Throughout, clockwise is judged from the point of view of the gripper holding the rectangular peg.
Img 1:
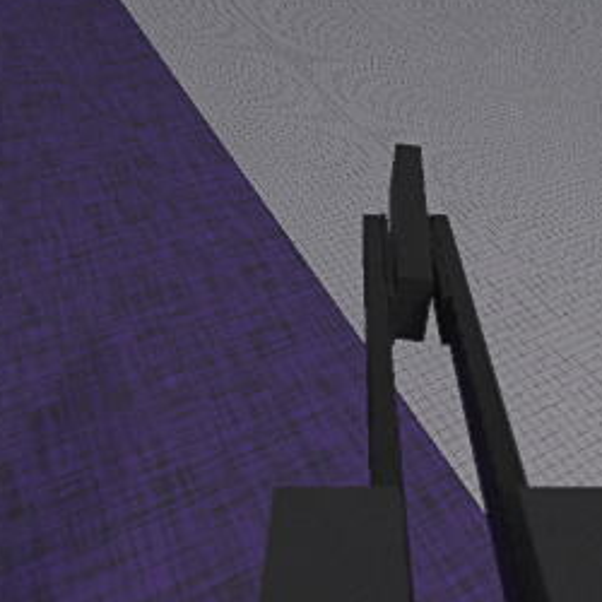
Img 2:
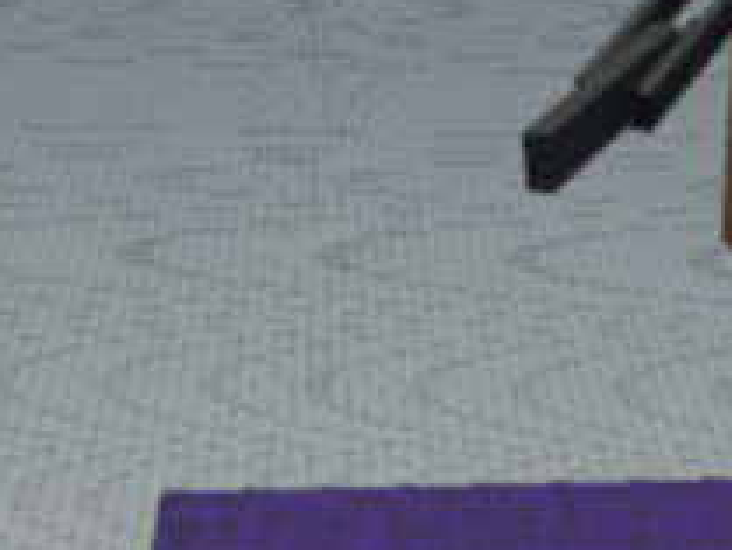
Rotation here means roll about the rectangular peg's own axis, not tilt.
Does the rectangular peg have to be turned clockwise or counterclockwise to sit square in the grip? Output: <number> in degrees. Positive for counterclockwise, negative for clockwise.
+7
